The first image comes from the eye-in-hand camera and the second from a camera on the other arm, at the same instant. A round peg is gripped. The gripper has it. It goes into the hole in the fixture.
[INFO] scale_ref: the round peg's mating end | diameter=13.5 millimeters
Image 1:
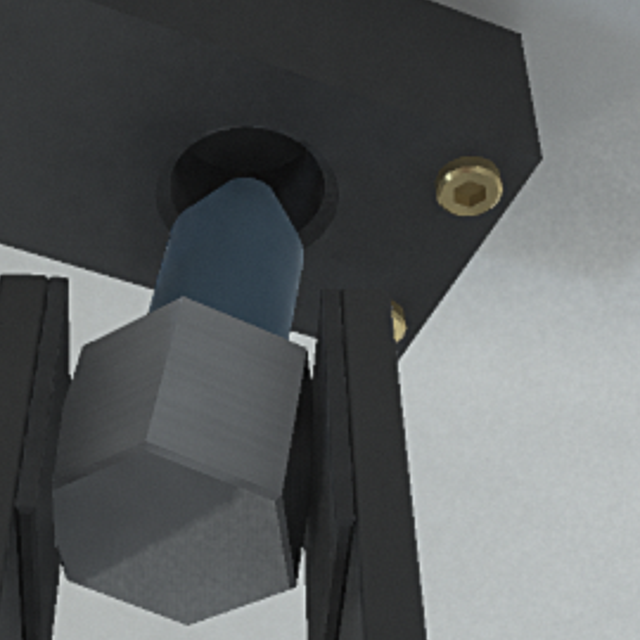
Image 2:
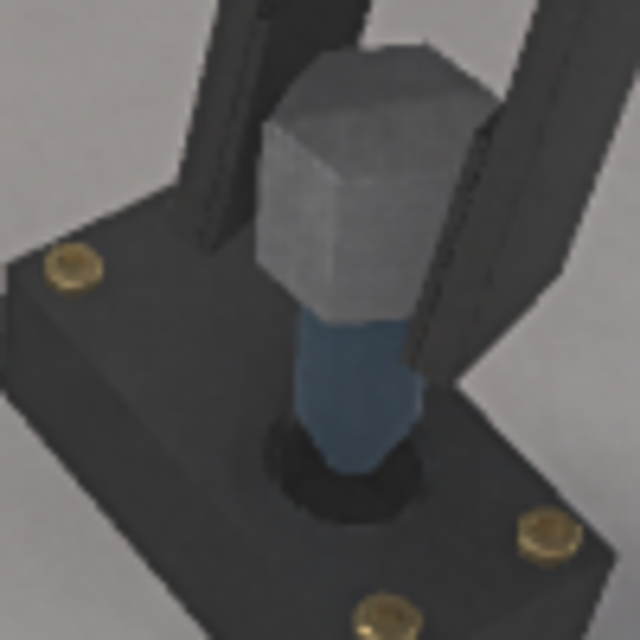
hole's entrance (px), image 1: (247, 197)
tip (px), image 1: (247, 200)
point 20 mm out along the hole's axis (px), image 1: (245, 337)
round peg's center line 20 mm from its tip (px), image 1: (217, 332)
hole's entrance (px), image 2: (350, 458)
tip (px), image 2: (352, 455)
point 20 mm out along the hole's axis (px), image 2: (382, 335)
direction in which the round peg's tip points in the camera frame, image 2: [0.08, 0.62, 0.78]
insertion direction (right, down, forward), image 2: [0.00, 0.52, 0.85]
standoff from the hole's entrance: 0.6 mm
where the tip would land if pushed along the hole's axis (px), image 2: (351, 458)
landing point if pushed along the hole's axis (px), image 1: (247, 197)
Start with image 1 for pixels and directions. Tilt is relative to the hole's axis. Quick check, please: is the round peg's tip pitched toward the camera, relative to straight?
No
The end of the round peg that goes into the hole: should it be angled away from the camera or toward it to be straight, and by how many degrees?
Toward the camera, 2.8°
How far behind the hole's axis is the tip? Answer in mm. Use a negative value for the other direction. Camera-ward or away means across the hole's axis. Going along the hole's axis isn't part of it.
-0.1
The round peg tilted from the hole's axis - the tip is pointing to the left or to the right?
right
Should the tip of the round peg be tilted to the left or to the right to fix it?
The tip should be tilted to the left.
